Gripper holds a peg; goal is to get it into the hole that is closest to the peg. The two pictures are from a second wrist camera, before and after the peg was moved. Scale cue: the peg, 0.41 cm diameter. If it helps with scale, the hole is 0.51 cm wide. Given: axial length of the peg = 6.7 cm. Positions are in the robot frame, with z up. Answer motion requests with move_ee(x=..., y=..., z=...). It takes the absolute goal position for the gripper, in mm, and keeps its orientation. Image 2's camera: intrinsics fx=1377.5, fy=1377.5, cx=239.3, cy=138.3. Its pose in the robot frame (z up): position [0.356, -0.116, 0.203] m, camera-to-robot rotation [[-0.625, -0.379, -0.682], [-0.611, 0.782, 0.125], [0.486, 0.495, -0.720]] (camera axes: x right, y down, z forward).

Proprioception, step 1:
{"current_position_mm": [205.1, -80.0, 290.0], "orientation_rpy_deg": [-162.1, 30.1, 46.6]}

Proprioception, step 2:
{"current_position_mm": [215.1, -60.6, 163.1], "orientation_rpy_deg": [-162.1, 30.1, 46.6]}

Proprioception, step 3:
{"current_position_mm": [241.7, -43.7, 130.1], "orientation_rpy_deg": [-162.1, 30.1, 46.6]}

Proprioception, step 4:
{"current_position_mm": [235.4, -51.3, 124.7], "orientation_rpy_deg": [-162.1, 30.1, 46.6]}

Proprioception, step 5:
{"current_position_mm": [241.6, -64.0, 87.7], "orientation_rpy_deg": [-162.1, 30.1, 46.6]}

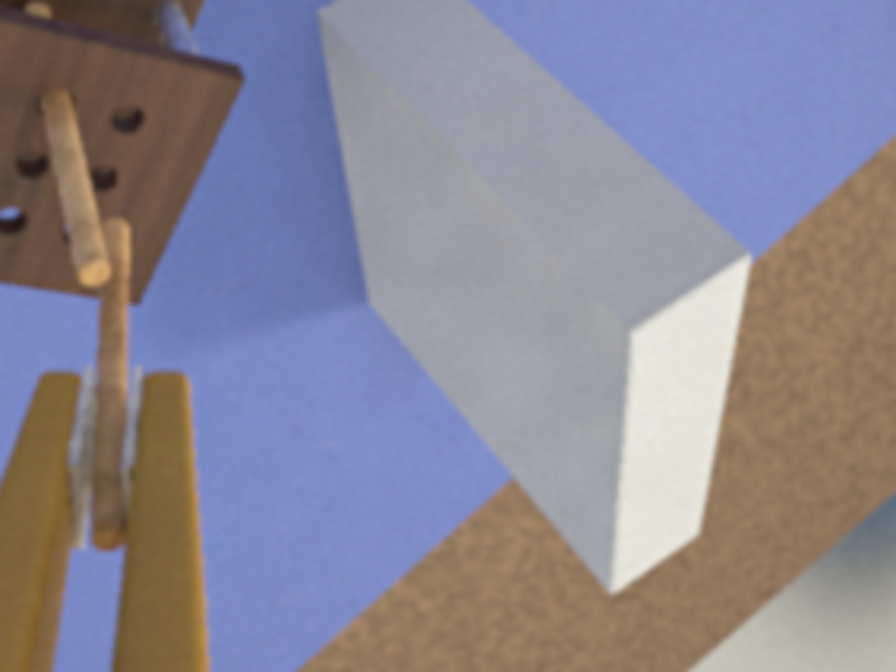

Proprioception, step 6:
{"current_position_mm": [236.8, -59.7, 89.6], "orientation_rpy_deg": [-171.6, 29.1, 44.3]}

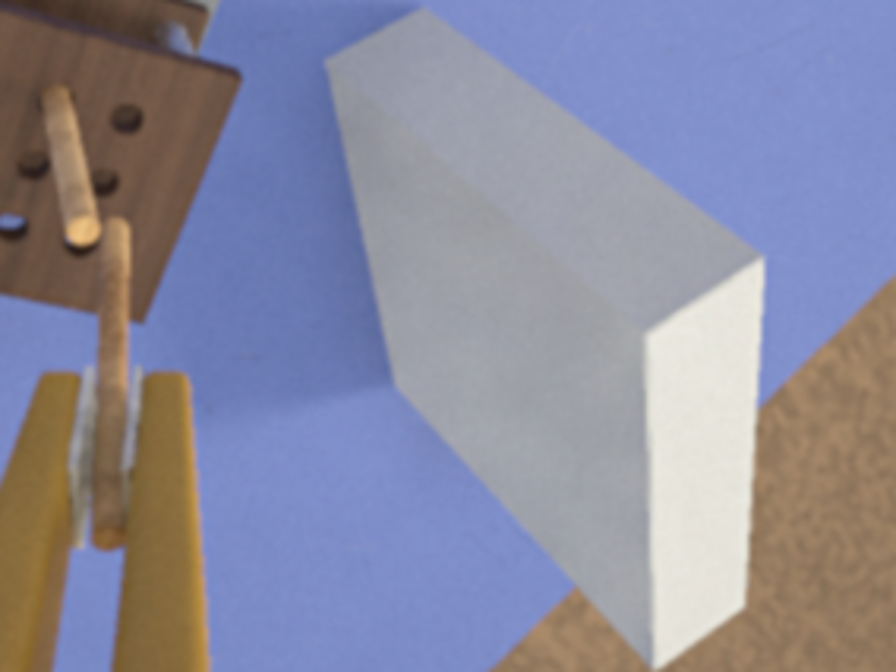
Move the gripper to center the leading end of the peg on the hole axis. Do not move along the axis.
move_ee(x=239.9, y=-62.1, z=88.9)
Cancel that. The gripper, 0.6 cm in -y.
move_ee(x=236.8, y=-65.7, z=89.6)
